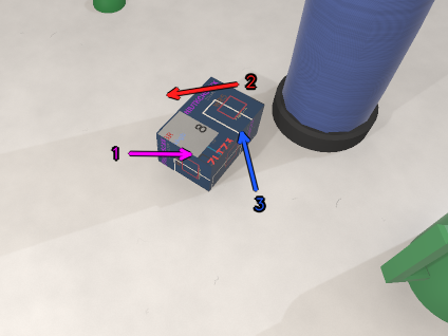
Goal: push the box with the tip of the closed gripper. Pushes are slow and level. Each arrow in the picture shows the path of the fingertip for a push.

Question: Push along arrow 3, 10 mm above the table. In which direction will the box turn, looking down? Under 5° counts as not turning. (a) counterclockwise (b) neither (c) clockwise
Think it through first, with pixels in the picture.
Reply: The push goes from (255, 189) to (241, 133).
In the picture, it goes mostly up.
The center of mass is at (209, 133). Projected to the push's height, it's at (209, 140).
The push's line passes right of the center of mass.
Pushing up, right of the center of mass, turns it counterclockwise.
Answer: a
